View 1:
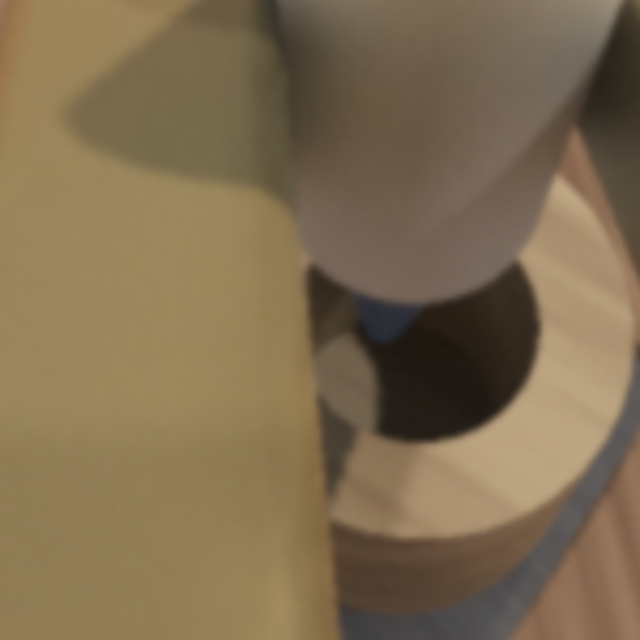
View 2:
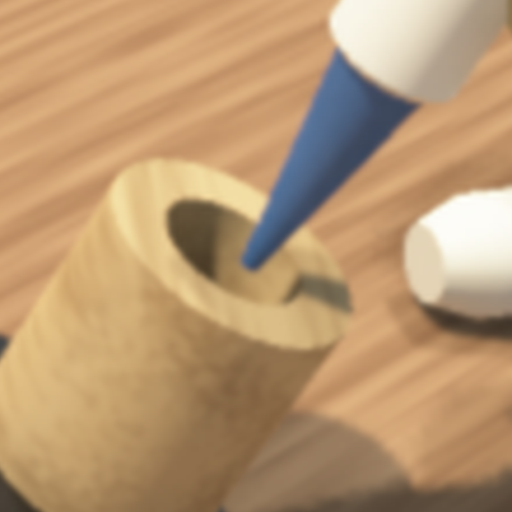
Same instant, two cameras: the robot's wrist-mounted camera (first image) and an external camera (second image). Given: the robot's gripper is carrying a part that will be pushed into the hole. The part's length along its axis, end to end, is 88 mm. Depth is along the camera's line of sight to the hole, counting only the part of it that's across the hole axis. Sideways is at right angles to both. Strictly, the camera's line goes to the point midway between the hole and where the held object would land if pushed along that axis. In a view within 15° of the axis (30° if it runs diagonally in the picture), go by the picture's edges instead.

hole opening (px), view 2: (233, 251)
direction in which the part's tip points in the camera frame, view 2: [-0.43, 0.75, 0.50]
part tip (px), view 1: (382, 326)
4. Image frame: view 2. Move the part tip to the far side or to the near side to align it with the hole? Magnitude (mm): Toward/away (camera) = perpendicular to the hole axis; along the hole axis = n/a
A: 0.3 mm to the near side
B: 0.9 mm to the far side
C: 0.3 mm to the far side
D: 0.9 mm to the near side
B
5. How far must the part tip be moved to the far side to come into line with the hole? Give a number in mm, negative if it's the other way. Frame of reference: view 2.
0.9
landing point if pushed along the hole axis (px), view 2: (248, 266)
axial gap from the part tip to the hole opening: 0.2 mm
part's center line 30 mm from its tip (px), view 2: (385, 66)
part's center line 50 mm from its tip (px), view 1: (433, 43)
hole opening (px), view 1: (417, 322)
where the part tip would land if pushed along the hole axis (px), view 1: (382, 327)
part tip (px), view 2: (249, 265)
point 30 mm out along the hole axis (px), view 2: (368, 52)
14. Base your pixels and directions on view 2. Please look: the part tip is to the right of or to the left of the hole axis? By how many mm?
right, 2.4 mm
